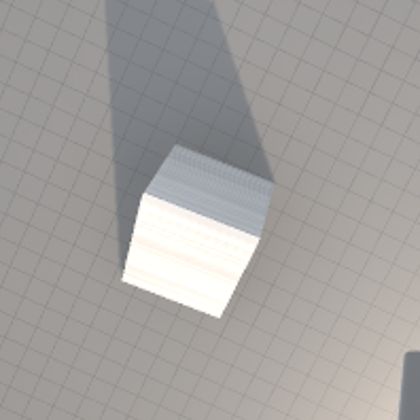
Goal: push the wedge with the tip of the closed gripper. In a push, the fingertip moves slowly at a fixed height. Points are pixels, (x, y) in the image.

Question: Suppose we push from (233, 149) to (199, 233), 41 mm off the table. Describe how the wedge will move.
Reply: It slides along with almost no turn.
